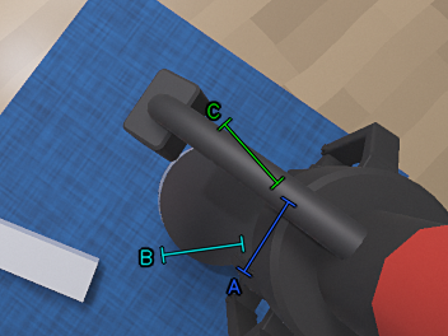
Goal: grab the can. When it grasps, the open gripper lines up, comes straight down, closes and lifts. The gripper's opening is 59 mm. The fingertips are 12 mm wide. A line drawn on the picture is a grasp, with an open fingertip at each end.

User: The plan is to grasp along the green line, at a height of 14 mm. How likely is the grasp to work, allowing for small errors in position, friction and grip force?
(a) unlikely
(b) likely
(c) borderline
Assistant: a
